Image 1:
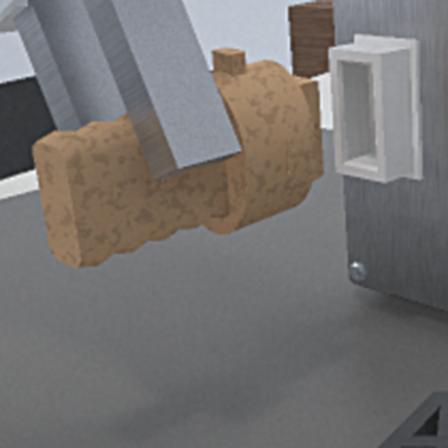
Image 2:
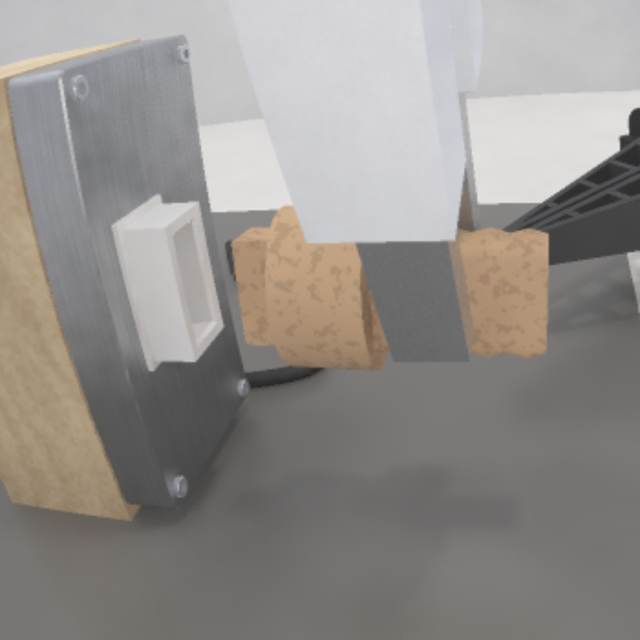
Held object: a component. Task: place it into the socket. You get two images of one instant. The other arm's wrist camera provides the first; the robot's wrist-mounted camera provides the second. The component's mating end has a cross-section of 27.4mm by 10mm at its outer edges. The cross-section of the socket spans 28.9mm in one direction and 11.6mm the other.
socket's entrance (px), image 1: (357, 115)
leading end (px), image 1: (308, 125)
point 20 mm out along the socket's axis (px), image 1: (306, 129)
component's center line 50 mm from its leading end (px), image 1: (155, 174)
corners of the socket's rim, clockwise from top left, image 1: (339, 63), (370, 66), (374, 167), (344, 161)
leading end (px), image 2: (245, 286)
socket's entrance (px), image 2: (195, 281)
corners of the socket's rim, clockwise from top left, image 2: (174, 237), (194, 221), (215, 320), (198, 341)
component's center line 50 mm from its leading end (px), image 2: (439, 291)
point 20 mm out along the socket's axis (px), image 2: (263, 280)
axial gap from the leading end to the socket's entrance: 16.1 mm
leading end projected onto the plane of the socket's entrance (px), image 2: (190, 286)
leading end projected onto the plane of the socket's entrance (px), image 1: (349, 114)
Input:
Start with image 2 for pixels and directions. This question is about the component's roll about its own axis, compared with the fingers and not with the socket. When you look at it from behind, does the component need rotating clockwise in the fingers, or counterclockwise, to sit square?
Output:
counterclockwise
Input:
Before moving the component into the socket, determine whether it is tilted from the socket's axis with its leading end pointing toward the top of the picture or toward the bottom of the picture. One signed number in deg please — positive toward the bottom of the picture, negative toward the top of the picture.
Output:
-2
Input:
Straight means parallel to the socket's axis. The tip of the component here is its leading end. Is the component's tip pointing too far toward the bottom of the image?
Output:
No
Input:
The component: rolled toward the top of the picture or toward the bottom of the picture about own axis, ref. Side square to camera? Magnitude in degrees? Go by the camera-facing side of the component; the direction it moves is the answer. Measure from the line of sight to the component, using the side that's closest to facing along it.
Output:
down, 23 degrees
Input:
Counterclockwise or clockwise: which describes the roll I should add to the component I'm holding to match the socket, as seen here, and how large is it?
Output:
Counterclockwise, 3°.
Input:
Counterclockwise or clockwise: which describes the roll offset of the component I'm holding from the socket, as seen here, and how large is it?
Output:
Clockwise, 3°.
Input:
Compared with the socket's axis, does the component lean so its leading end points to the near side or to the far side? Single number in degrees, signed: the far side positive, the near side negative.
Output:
0
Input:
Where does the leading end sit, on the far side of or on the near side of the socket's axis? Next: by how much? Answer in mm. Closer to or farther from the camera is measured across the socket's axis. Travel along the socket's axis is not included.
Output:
near side, 2.8 mm
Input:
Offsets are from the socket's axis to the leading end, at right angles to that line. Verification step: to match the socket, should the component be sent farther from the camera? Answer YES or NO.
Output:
YES
